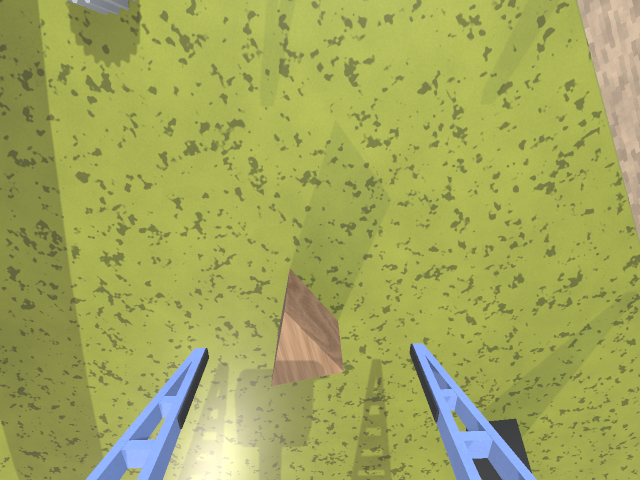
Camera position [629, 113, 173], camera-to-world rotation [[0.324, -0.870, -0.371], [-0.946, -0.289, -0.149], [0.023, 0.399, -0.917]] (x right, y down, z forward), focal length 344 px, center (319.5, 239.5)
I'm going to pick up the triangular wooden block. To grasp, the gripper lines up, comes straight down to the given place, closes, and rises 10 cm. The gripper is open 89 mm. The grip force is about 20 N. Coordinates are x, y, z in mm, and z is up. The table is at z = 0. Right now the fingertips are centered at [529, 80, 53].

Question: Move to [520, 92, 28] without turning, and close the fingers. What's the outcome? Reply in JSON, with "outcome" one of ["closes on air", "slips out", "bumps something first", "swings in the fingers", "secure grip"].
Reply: {"outcome": "secure grip"}

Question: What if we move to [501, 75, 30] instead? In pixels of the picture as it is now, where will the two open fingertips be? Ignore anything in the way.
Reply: [218, 364] and [384, 360]

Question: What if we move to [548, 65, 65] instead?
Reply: [250, 348] and [473, 343]

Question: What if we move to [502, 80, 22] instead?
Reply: [213, 350] and [374, 346]
